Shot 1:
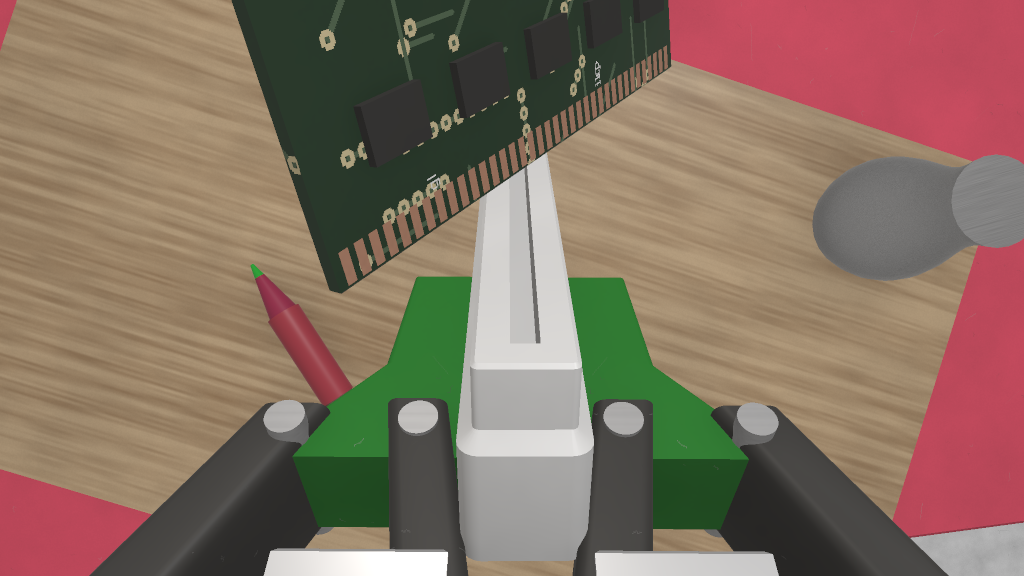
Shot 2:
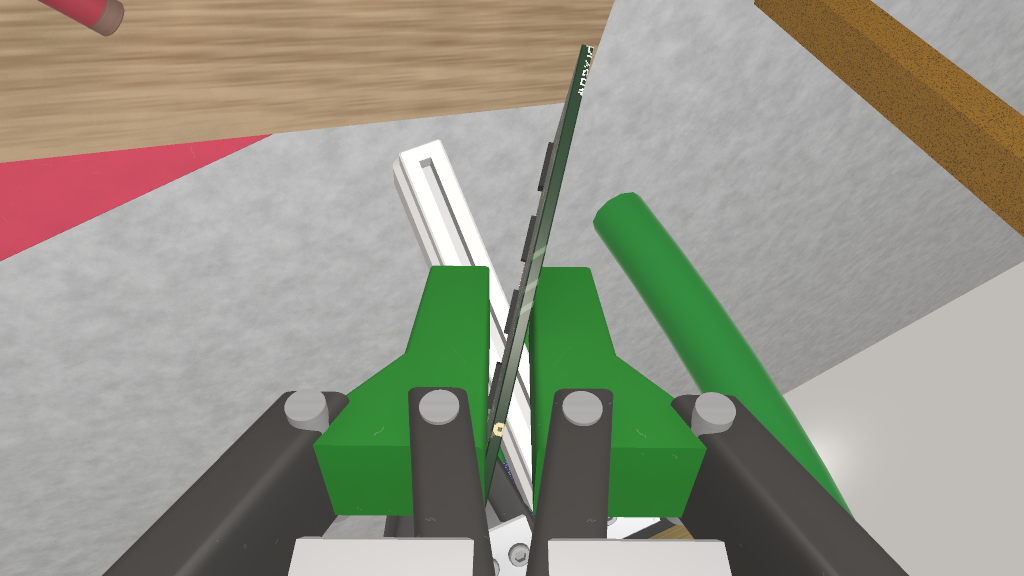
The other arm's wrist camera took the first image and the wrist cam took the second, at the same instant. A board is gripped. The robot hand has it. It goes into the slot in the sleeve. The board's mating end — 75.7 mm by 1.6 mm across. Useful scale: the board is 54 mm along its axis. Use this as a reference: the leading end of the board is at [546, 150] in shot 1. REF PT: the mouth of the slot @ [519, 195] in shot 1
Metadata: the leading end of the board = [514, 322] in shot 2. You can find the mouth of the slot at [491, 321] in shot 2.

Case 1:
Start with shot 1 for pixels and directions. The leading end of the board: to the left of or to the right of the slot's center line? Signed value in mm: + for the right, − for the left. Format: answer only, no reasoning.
3.5
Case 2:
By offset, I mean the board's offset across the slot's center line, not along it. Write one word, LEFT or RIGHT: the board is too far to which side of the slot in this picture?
RIGHT
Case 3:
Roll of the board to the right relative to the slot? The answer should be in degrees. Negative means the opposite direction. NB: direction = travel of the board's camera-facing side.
-35
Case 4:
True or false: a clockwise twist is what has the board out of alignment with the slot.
True
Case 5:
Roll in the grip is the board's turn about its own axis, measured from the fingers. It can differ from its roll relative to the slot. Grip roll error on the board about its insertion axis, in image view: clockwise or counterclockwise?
clockwise
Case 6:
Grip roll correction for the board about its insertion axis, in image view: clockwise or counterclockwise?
counterclockwise
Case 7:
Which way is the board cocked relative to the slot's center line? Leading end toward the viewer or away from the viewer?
away
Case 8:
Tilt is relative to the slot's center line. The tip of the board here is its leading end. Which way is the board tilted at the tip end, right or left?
Right
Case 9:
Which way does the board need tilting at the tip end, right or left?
Left
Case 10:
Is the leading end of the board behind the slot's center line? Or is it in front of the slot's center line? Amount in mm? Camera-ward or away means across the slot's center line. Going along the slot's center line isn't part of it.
in front, 2.0 mm
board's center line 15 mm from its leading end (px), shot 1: [529, 32]
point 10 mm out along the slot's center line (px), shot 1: [519, 123]
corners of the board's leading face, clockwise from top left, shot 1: [342, 284], [658, 70], [667, 70], [353, 286]
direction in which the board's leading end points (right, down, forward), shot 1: [0.16, 0.85, 0.50]
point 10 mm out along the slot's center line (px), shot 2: [497, 317]
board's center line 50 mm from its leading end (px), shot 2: [520, 327]
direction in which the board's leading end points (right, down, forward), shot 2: [-0.01, 0.03, 1.00]
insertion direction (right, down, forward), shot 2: [-0.14, 0.14, 0.98]
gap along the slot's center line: 7.1 mm
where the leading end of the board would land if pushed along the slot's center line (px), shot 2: [510, 324]
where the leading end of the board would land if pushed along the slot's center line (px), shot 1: [544, 200]
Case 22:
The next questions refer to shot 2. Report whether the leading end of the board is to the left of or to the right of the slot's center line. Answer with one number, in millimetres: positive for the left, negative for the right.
-4.0
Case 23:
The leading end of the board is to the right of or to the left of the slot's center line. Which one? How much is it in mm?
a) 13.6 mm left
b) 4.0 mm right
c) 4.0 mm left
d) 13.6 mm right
b
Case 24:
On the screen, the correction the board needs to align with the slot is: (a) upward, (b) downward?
(a) upward
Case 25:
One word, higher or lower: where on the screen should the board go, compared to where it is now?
higher
